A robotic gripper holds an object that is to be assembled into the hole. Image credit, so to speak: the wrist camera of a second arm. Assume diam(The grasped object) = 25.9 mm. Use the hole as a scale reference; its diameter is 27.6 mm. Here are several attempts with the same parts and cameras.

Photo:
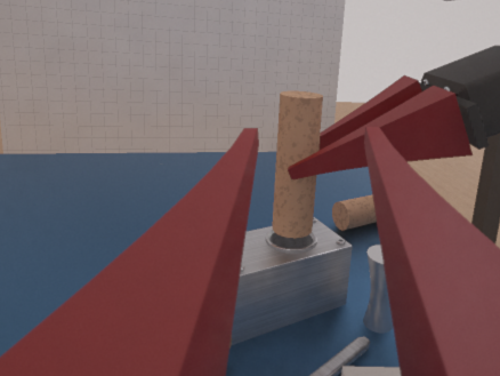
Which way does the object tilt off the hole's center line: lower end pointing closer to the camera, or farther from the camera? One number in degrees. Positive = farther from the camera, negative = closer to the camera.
0
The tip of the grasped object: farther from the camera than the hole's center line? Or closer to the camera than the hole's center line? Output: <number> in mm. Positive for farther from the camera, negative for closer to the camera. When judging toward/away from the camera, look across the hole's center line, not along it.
0.0
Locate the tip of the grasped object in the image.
(292, 228)

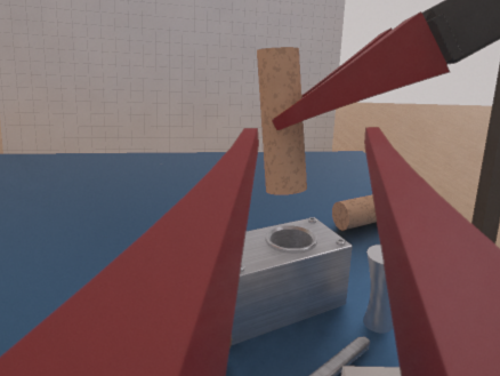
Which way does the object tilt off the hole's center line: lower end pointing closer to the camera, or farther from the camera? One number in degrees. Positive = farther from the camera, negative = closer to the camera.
-8
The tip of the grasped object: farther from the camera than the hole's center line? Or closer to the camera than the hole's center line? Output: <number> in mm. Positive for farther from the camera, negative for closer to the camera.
-0.3
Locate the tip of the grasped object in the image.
(286, 189)
